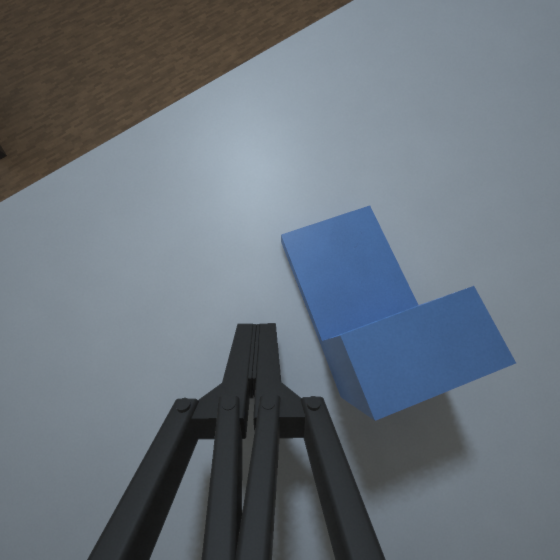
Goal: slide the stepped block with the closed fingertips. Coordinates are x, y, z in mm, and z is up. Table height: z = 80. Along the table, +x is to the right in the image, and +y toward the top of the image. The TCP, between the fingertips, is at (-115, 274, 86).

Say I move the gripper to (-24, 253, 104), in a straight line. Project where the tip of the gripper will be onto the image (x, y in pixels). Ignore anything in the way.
(481, 383)

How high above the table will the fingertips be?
24 mm

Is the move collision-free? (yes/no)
no

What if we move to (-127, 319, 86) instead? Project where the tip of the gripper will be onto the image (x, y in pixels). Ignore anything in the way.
(236, 245)

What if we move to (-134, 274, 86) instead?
(217, 333)

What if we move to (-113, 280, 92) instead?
(261, 320)
